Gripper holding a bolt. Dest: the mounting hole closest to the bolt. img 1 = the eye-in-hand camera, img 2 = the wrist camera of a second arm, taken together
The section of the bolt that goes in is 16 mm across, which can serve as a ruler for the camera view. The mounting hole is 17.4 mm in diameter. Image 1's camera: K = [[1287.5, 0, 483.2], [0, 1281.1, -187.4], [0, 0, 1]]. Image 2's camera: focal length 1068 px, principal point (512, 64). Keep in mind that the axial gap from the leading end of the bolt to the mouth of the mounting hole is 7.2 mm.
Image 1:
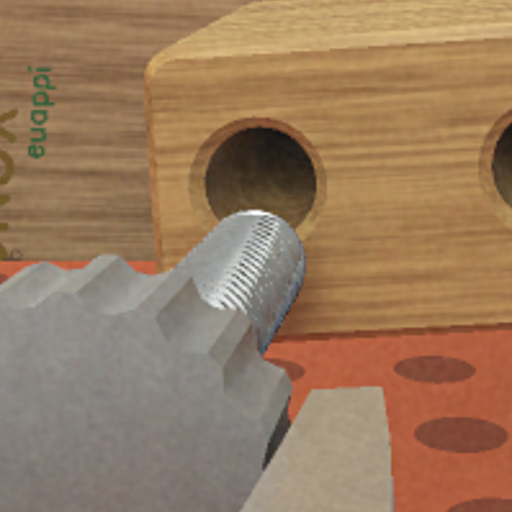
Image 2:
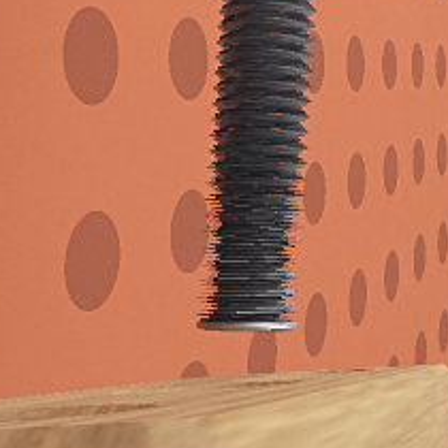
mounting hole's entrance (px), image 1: (257, 187)
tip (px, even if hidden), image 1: (254, 263)
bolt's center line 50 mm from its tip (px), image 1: (167, 378)
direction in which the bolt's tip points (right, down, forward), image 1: [0.01, 0.10, 0.99]
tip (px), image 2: (246, 329)
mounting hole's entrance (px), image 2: (305, 373)
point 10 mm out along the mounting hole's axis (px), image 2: (305, 307)
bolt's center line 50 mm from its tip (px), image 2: (267, 19)
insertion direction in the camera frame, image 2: [0.05, 0.97, -0.25]
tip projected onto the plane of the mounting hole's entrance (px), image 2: (246, 376)
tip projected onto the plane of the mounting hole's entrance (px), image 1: (265, 248)

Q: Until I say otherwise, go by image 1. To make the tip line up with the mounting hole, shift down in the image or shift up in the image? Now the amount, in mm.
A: up, 9 mm

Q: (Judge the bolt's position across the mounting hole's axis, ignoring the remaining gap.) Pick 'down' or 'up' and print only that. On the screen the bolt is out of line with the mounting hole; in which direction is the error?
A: down

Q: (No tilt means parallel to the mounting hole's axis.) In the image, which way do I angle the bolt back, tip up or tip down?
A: Tip up

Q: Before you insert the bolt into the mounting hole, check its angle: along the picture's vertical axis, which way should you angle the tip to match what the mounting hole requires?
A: Up

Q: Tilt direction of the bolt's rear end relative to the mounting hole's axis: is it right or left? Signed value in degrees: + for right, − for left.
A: 3
